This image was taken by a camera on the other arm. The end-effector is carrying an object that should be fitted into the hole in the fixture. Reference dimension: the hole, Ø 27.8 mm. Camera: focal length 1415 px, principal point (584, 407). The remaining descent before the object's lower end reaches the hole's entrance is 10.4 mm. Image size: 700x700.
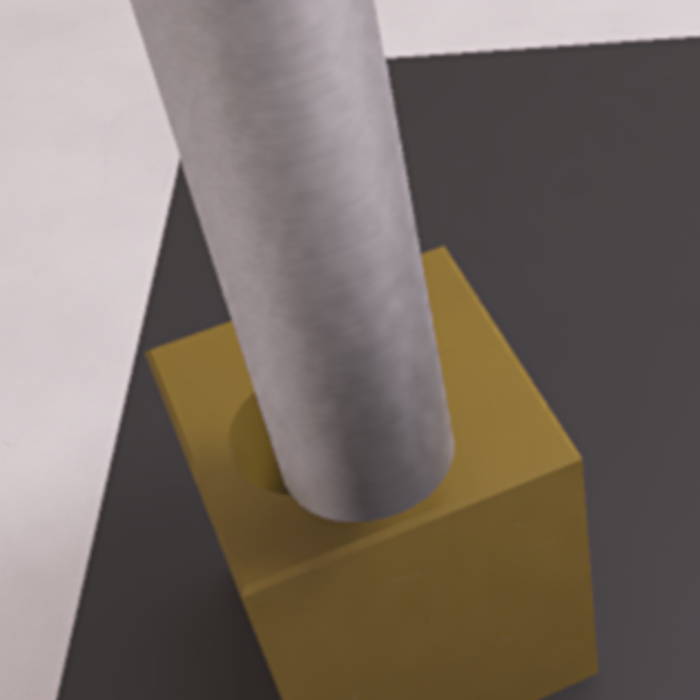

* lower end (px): (368, 453)
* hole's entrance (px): (314, 427)
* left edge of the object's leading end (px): (283, 476)
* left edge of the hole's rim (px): (228, 450)
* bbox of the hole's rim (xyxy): [228, 365, 400, 495]
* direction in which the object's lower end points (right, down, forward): [0.05, 0.68, 0.74]
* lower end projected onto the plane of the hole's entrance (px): (379, 497)
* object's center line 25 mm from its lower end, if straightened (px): (338, 334)
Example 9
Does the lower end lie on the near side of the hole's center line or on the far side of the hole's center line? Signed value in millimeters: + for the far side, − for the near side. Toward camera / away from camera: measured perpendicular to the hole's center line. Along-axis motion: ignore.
-18
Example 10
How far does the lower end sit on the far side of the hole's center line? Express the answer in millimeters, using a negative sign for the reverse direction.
-18
